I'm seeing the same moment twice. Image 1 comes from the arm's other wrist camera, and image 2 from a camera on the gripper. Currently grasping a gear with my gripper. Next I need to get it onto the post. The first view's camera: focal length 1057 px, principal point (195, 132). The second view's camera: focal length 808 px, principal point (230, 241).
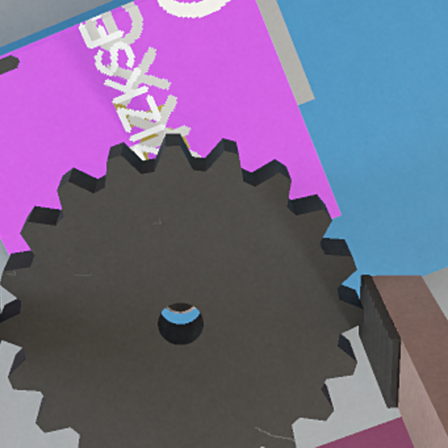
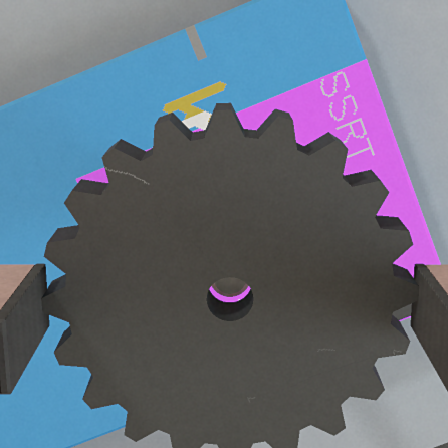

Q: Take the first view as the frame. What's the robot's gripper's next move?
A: Tilt the gear's back end 4 degrees further from the camera, pivoting on its leading end. Then slide it straight on.
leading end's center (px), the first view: (180, 303)
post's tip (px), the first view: (180, 297)
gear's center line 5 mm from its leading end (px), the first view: (180, 317)
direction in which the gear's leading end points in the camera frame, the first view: [-0.01, -0.24, 0.97]
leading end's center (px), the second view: (229, 281)
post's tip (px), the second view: (230, 278)
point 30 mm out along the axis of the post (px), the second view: (230, 348)
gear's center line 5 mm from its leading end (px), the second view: (230, 293)
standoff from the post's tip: 2.0 mm
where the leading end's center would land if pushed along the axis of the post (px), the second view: (229, 278)
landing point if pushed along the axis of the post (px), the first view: (180, 297)
